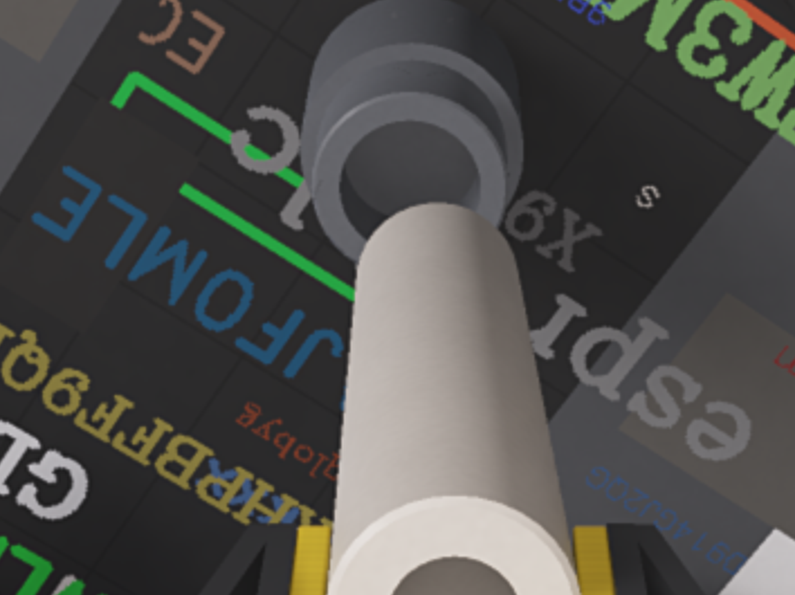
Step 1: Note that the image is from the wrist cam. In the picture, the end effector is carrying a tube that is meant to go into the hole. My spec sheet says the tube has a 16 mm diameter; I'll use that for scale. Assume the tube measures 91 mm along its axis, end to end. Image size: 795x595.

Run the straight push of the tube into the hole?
Not yet. Tilt the tube's back end 9 degrees away from the camera, pivoting on its leading end. Move the tube 0.0032 m left and 0.0045 m away from the camera. Then guide it straight in.
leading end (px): (437, 283)
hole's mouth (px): (410, 188)
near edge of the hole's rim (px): (412, 120)
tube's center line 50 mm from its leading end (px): (444, 429)
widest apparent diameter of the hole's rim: 142 px
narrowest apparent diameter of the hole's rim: 133 px
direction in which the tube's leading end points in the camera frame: [-0.02, -0.33, 0.94]
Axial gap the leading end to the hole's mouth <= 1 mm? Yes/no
no
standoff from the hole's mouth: 0.0390 m
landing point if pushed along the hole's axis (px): (439, 151)
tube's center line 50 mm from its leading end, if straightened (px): (434, 521)
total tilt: 9 degrees
